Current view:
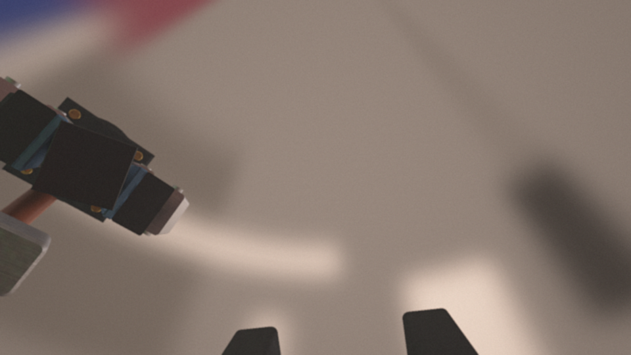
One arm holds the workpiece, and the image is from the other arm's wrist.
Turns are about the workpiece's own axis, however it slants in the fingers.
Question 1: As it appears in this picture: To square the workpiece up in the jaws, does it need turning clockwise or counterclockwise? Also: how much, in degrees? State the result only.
15° clockwise
